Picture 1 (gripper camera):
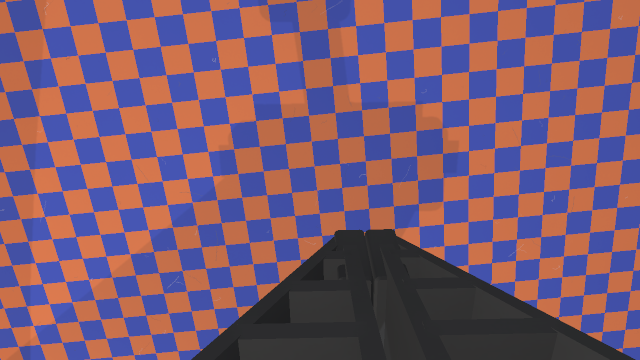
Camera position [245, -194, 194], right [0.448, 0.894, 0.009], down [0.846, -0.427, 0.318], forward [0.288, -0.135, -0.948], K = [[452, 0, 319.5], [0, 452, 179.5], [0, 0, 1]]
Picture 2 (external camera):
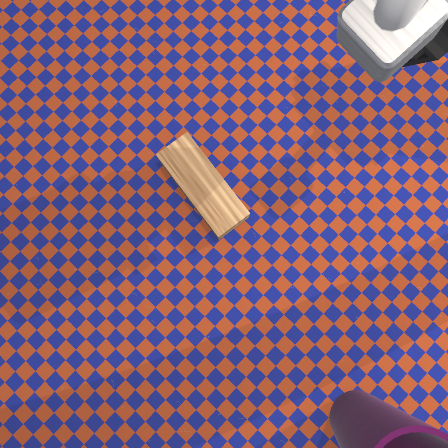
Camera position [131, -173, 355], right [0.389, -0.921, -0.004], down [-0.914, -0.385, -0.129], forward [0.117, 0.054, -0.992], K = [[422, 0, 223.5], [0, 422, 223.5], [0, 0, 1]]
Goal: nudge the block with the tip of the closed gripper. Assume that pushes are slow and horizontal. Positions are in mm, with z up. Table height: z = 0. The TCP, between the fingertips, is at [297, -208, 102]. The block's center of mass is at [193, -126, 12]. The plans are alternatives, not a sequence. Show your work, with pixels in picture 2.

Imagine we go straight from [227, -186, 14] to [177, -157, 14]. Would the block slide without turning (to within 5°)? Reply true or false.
Center of mass: [203, 186]
Path: [285, 175] to [229, 217]
Looking along the push, its line passes 34 mm left of the center of mass.
Pushing on the left turns it clockwise.
Answer: false

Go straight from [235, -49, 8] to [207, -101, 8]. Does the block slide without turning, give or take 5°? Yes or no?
Center of mass: [203, 186]
Path: [139, 109] to [181, 161]
The line of the push goes through the center of mass.
That leaves almost no lever to turn it.
Answer: Yes
